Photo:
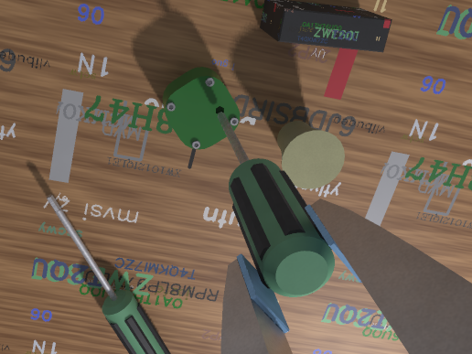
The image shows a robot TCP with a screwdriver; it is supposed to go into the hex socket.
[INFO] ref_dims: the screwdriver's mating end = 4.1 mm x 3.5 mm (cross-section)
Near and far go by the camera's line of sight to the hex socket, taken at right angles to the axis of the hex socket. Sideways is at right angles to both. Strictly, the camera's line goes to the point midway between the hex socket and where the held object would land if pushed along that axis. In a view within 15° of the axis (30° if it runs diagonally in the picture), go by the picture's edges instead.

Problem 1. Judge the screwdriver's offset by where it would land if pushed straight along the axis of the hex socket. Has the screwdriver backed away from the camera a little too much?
Yes

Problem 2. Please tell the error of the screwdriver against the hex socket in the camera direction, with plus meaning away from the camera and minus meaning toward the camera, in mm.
+0.9 mm
